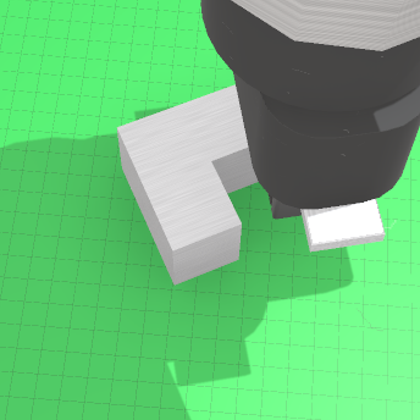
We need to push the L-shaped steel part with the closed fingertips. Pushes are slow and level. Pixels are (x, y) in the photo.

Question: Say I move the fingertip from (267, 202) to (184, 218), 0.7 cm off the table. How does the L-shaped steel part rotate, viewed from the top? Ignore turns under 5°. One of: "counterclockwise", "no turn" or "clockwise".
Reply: clockwise

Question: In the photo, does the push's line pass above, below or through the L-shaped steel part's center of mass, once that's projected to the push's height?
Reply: Below it

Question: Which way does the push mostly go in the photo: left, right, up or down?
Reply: left
